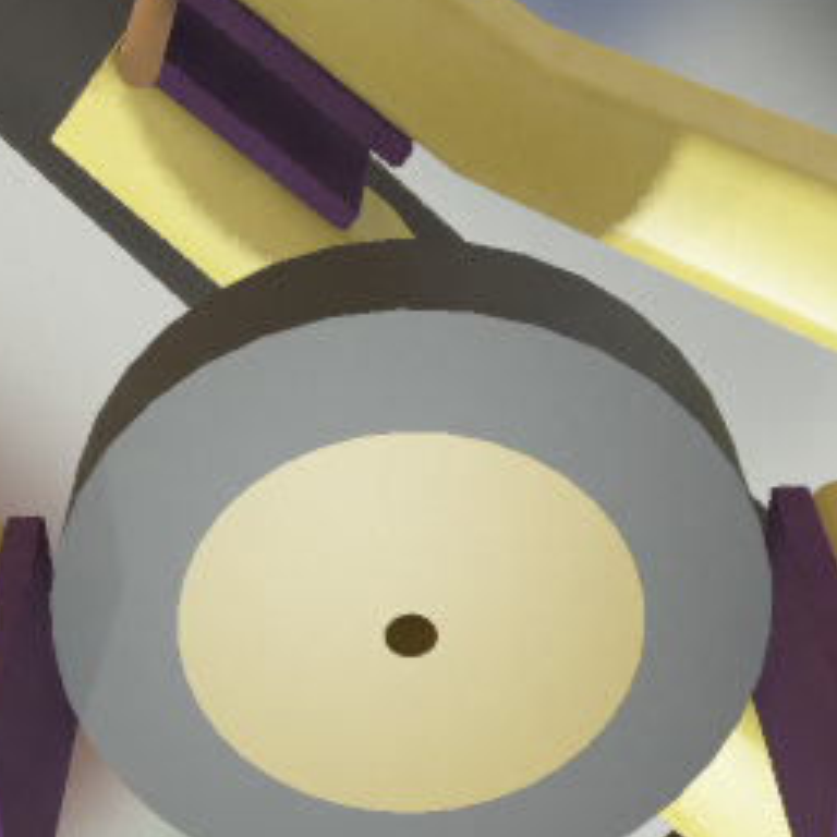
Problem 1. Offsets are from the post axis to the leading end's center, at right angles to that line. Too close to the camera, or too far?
Too far.
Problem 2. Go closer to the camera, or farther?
Closer.
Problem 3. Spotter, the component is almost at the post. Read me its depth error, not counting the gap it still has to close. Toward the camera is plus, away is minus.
-19.6 mm
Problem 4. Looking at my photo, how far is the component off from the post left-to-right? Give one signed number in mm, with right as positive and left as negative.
+21.5 mm
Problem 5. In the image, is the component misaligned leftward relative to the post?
No
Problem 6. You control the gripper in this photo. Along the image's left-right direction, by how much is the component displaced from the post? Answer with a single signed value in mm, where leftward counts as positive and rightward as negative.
-21.5 mm
